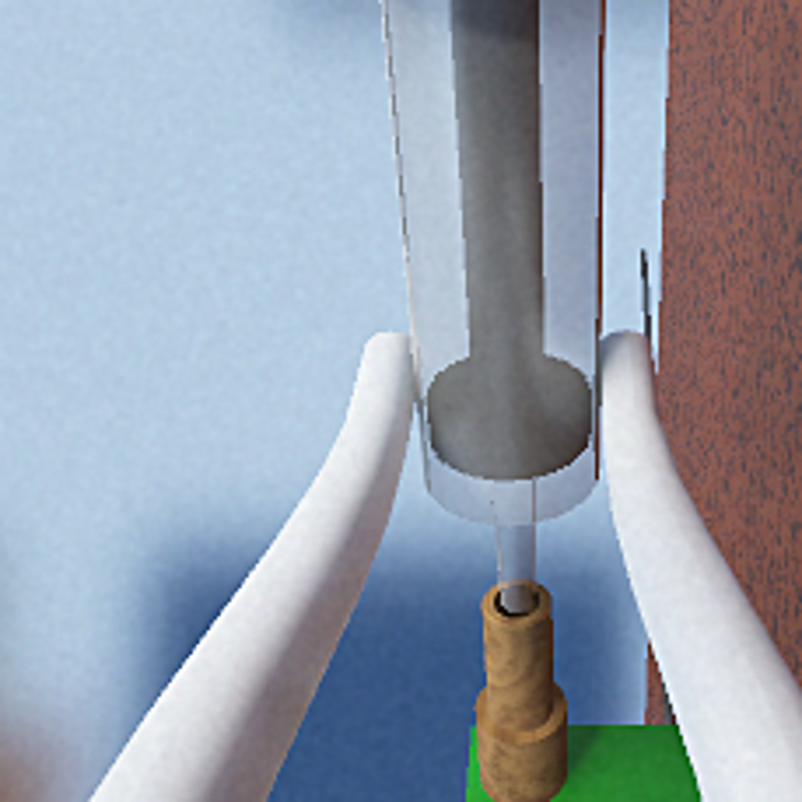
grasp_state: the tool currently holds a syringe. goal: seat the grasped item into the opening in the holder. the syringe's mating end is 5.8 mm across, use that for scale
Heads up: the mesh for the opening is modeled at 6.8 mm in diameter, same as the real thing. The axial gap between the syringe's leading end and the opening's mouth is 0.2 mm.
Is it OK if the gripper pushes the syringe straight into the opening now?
Yes. It's lined up and straight, so guide it straight in.
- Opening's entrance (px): [516, 601]
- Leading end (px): [517, 601]
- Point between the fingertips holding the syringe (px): [510, 354]
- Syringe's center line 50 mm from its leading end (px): [505, 299]
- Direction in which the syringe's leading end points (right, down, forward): [0.00, 0.85, 0.52]
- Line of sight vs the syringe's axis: 46.2°
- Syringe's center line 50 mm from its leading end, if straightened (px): [504, 299]
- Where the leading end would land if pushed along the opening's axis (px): [517, 602]
